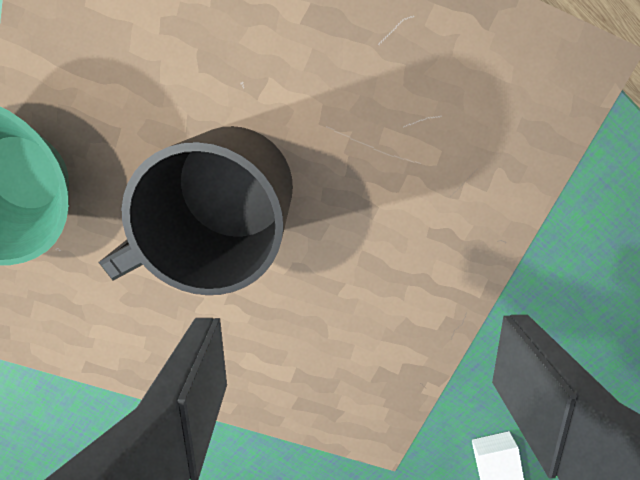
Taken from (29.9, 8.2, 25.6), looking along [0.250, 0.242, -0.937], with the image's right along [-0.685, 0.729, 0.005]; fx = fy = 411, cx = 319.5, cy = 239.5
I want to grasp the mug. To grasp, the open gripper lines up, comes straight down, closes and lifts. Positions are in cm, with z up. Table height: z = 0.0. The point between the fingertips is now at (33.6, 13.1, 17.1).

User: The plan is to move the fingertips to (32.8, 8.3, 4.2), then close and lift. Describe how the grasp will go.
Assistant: A finger hits the mug on the way in.

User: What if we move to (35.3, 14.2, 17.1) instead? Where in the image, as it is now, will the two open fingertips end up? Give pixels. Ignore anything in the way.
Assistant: (217, 414) and (472, 412)

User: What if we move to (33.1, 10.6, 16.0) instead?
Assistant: (165, 255) and (433, 252)

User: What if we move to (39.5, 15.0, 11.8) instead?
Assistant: (198, 389) and (360, 387)
